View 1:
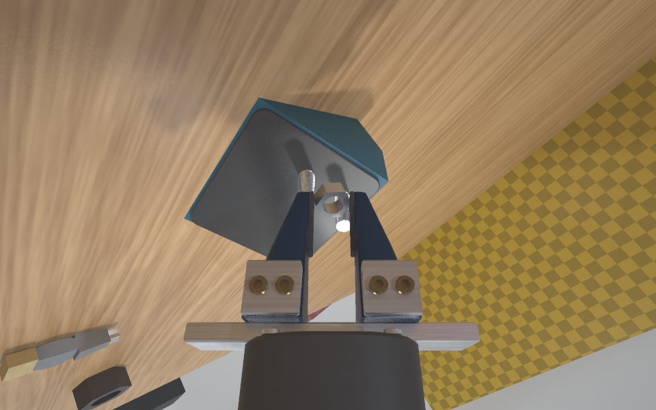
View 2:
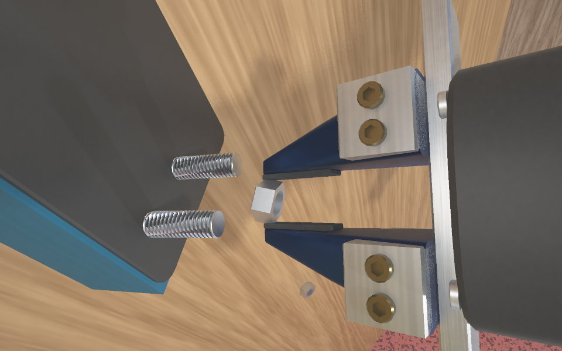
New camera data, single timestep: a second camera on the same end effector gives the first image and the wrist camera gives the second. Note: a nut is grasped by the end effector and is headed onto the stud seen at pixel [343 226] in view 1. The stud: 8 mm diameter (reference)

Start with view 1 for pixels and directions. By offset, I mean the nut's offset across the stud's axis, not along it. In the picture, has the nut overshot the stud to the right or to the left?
It has overshot to the left.

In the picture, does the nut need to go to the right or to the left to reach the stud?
It needs to go to the right.

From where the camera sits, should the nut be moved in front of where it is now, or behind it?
behind

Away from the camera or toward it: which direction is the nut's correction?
Away from the camera.

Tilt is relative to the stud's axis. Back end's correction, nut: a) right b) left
b

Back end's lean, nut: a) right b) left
a
